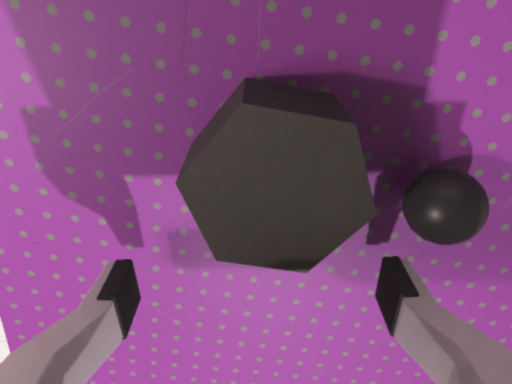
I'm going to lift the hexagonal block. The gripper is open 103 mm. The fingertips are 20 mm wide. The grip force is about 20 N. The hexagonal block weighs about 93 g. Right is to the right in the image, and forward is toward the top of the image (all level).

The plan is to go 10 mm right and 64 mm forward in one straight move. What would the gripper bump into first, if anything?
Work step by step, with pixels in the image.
Path of the gripper's tip: (257, 278) to (287, 136)
Height above the table: 20 mm to 20 mm
After 13 mm, a finger hits the ball at (418, 233).
Answer: The ball
